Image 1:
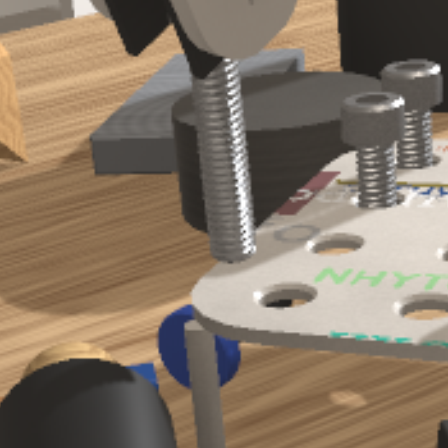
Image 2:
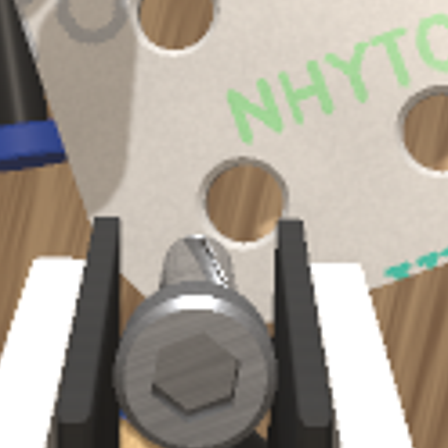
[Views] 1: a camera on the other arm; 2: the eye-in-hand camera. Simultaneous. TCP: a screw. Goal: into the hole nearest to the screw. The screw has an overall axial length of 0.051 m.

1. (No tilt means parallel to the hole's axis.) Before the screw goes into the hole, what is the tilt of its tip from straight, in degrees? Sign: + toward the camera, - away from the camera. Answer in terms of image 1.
-12.4°
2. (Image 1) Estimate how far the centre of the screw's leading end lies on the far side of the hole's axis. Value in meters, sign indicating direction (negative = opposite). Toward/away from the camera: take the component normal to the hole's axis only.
-0.0028
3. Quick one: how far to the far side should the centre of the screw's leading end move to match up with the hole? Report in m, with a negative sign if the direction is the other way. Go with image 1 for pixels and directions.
0.0028
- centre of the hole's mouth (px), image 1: [285, 295]
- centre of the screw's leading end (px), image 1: [233, 251]
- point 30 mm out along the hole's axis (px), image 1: [270, 127]
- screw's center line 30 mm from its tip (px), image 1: [216, 91]
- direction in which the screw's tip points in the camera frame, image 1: [0.12, 0.82, 0.56]
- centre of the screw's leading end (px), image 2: [197, 268]
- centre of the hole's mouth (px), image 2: [242, 203]
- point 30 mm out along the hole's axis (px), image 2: [205, 192]
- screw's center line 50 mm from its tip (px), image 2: [195, 374]
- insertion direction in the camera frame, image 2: [0.11, 0.11, 0.99]
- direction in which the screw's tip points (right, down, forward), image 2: [-0.04, -0.04, 1.00]
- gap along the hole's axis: 0.0100 m
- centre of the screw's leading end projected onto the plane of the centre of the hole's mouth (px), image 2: [210, 267]
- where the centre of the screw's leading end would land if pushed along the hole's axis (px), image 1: [238, 305]
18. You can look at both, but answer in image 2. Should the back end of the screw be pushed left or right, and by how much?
Left, 8.5°
